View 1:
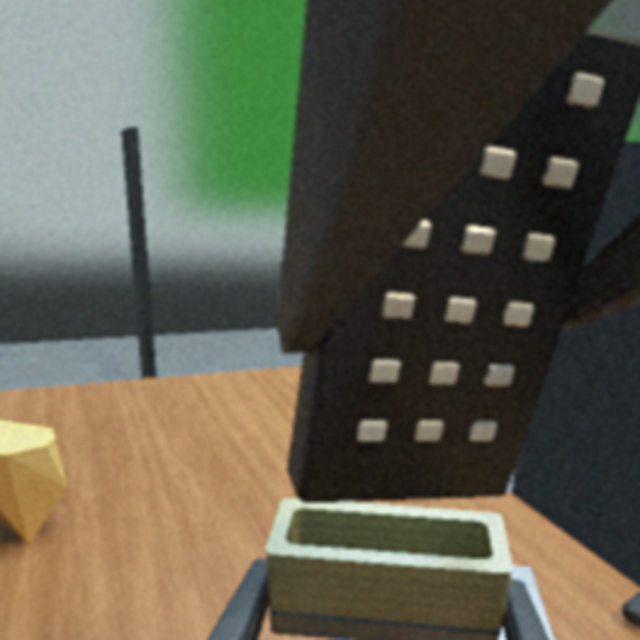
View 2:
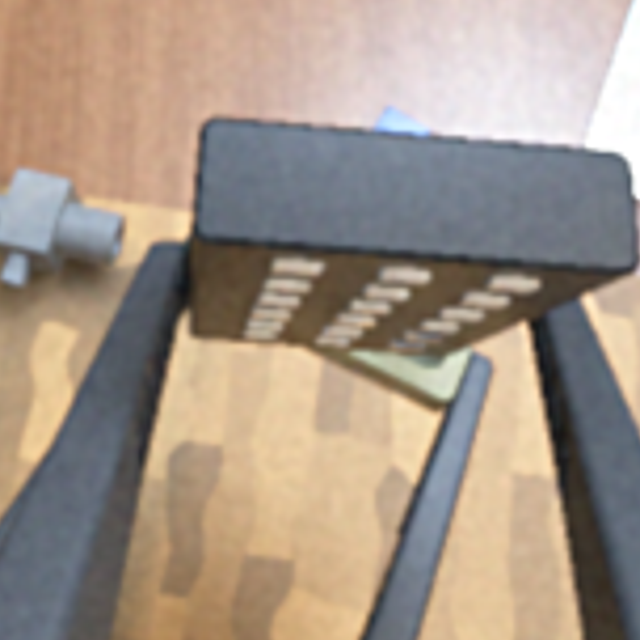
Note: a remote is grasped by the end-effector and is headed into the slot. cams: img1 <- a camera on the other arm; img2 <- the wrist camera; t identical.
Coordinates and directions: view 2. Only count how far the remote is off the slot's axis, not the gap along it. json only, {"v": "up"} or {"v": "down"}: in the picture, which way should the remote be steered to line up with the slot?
{"v": "up"}
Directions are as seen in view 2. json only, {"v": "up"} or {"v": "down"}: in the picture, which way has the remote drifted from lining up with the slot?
{"v": "down"}
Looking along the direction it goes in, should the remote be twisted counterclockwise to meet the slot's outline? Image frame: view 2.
No.
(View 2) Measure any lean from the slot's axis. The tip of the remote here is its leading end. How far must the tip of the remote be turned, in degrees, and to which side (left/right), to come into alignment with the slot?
7.7 degrees, right
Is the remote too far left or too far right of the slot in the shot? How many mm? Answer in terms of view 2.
Left, 3 mm
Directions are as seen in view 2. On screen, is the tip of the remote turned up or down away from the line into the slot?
up
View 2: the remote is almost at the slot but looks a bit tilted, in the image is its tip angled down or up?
its tip is angled up.
